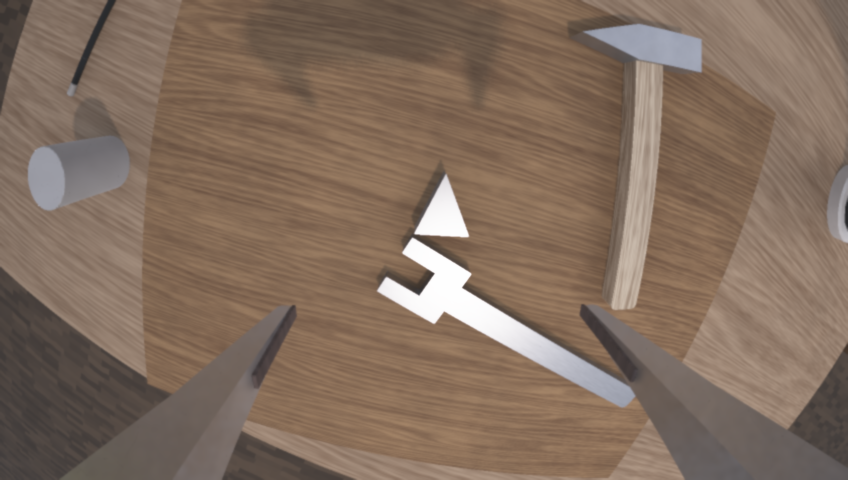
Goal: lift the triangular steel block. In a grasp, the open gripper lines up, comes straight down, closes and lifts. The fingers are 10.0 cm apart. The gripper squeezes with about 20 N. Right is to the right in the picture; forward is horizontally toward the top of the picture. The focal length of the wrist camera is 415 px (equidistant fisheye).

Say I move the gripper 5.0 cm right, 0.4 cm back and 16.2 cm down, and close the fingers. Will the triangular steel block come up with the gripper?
No.

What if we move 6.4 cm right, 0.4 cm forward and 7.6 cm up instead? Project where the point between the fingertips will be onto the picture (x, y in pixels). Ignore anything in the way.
(746, 430)

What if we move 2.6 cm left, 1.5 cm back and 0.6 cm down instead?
(370, 342)
